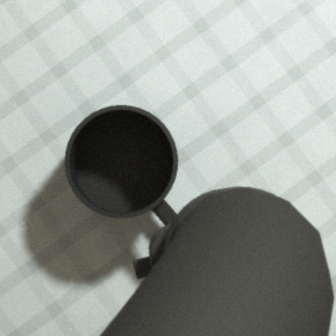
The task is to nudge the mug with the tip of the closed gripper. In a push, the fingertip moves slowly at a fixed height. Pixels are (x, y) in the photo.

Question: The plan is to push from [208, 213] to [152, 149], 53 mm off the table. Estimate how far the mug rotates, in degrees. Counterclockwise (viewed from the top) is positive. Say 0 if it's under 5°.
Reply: 22
